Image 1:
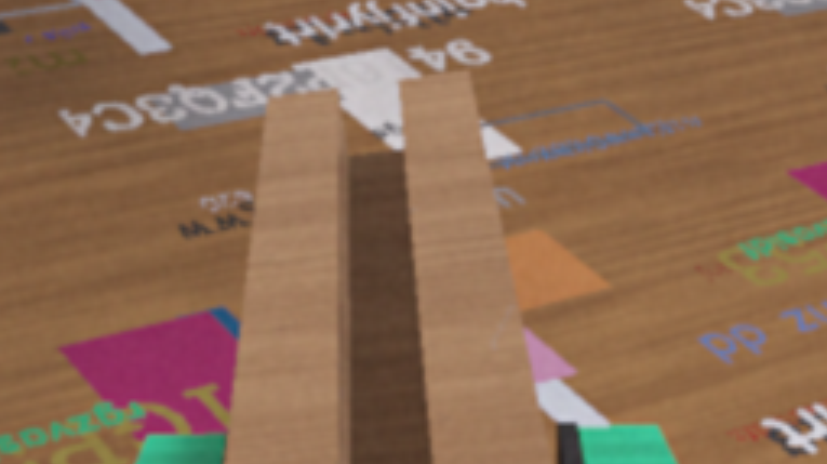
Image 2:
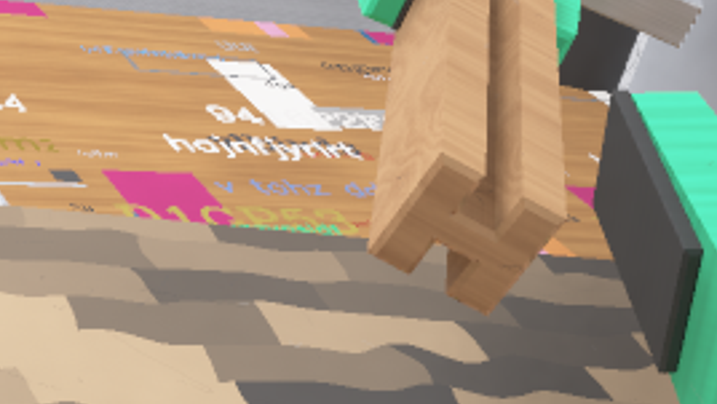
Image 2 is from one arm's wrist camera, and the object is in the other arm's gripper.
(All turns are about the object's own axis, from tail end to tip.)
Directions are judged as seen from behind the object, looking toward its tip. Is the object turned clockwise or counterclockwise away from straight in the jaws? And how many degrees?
6° counterclockwise
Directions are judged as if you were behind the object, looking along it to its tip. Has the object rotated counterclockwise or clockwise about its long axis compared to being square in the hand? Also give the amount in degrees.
6° counterclockwise
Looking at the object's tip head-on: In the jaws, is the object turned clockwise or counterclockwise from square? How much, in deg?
6° clockwise
